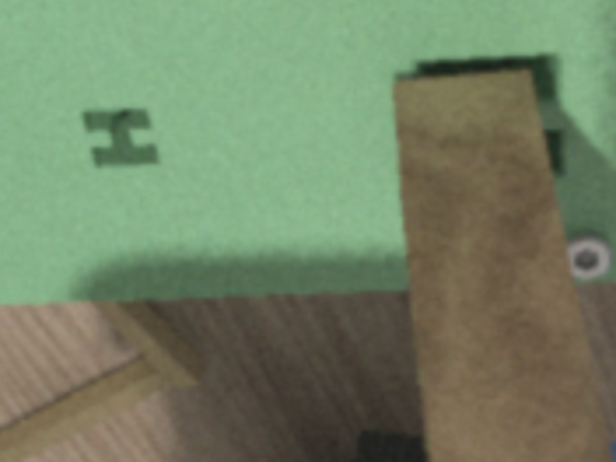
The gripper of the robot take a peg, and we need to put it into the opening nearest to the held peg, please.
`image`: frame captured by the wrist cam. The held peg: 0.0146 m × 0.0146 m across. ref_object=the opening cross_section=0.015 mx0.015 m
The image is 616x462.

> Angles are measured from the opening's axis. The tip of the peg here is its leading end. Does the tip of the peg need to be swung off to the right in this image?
Yes.
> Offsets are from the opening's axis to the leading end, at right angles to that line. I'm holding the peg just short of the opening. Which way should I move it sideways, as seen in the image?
Right.
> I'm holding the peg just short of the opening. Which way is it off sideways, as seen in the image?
Left.
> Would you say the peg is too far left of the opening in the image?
Yes
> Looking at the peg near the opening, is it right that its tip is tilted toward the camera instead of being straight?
No
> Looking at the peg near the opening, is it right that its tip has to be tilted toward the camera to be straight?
Yes
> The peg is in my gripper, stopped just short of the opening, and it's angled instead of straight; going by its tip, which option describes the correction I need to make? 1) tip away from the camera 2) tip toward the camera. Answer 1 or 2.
2
